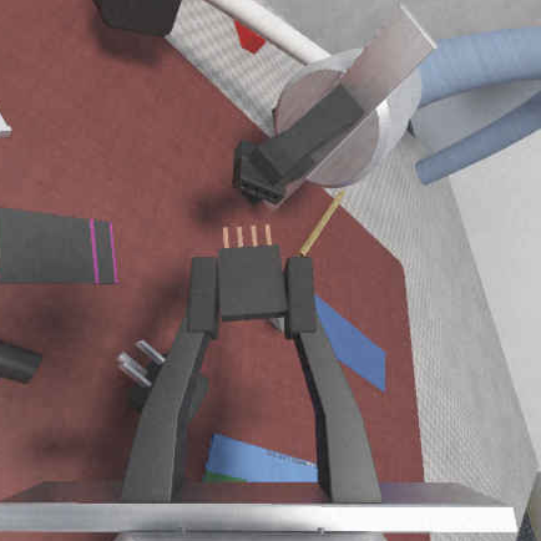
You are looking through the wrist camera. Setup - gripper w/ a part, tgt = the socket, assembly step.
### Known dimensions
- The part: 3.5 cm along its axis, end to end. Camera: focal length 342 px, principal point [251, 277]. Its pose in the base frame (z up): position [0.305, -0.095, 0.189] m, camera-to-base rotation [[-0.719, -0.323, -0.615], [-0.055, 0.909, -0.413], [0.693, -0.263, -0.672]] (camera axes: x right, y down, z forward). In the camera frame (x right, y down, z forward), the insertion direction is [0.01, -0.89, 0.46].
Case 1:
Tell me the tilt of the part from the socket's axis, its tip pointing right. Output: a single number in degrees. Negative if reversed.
-5

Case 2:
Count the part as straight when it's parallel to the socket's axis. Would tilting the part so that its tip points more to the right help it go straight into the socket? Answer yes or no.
yes

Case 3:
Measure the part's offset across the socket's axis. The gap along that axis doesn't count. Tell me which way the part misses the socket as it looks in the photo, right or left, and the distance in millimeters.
Left, 5.3 millimeters

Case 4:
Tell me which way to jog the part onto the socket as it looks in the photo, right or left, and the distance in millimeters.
Right, 5.3 millimeters

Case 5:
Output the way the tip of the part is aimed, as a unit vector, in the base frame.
[0.08, -0.99, -0.12]

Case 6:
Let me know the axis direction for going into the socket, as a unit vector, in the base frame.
[0.00, -1.00, -0.07]

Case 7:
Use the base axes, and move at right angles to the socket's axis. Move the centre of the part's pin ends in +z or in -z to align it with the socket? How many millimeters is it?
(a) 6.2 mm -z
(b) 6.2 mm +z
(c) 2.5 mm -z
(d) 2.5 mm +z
a

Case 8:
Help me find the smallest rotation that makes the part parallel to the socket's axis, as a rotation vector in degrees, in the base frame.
[-3, 0, -4]

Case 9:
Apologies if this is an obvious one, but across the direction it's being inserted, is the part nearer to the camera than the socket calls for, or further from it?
nearer

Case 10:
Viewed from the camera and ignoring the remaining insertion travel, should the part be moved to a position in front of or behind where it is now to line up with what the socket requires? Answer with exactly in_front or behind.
behind

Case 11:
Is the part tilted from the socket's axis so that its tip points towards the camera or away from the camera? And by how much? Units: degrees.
1° towards

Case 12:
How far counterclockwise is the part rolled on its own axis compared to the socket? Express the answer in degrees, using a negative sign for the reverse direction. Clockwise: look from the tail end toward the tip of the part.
30

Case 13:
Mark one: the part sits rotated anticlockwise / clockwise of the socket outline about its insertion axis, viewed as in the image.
anticlockwise

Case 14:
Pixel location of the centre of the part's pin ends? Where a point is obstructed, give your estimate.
[246, 227]

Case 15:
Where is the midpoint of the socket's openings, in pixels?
[259, 192]

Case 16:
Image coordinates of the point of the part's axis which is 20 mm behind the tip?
[250, 276]

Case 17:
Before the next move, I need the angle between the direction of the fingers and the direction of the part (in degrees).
9

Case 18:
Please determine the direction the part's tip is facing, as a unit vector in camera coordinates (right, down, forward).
[-0.08, -0.89, 0.44]

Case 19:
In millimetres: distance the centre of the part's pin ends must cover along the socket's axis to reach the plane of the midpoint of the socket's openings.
28.8 mm

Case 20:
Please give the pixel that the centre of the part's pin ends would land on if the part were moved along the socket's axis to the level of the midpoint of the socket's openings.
[247, 168]
